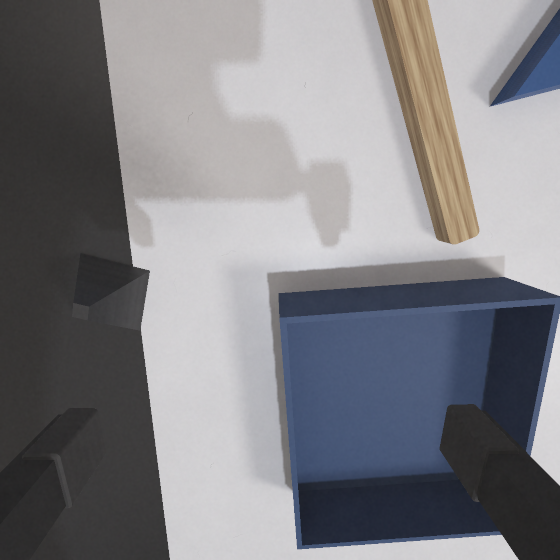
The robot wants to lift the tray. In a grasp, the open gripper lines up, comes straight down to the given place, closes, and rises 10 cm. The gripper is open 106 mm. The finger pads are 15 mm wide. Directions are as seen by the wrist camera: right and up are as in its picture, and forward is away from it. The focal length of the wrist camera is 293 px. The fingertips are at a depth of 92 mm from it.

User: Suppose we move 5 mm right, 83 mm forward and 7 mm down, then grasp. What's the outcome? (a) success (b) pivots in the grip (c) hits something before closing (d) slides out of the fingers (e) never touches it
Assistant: e

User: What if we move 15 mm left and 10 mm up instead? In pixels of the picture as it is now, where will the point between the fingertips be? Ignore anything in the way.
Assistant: [226, 397]

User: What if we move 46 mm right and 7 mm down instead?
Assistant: [422, 451]

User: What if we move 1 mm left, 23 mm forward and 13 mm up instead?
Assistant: [273, 365]

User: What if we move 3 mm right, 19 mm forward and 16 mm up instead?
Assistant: [284, 361]
